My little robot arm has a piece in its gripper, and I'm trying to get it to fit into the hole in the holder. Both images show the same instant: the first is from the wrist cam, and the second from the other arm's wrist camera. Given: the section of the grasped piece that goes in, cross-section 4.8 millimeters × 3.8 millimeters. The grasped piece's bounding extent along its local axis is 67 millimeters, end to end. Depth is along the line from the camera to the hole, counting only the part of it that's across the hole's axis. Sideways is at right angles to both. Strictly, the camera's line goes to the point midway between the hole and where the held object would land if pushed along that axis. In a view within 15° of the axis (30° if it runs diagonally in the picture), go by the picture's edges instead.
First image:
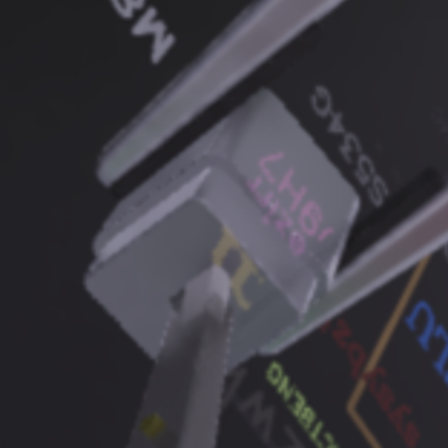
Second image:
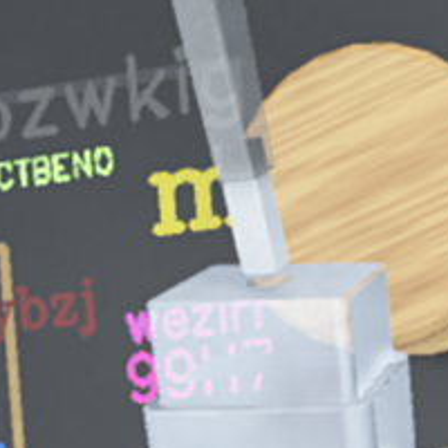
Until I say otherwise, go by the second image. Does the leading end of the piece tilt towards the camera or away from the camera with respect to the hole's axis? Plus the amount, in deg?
Away, 2 deg
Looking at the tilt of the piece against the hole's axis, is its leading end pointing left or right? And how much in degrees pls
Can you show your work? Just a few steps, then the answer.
Leading end at x=269, y=268
20 mm back along its center line: x=221, y=55
If it were straight, that would be at x=245, y=53
The difference has a component of 24.4 px left
At about 11.54 px/mm, that's 24.4 / 11.54 = 2.1 mm
Its rear end leans asin(2.1 / 20) = 6° that way, so its leading end points right
So: Right, 6 deg
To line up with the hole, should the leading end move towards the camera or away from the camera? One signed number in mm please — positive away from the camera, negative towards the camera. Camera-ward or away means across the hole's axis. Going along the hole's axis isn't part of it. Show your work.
The second image: leading end at x=269, y=268, hole at x=273, y=281
The first image: leading end at x=209, y=282, hole at x=192, y=299
Let g be the gap along the axis, d the offset away from the second image's camera, and s the offset to the right in the second image
s ≈ -0.3 mm
In the second image it looks 1.3 mm out along the axis: 0.98 g + 0.19 d = 1.3
In the first image it looks -2.6 mm out along the axis: 0.47 g + 0.88 d - 0.08 s = -2.6
Solving: g = 2.1 mm, d = -4.1 mm
So: +4.1
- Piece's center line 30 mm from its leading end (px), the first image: x=178, y=413
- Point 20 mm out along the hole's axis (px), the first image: x=150, y=378
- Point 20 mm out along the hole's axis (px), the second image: x=250, y=74
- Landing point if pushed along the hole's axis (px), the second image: x=271, y=289
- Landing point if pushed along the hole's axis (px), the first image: x=213, y=274
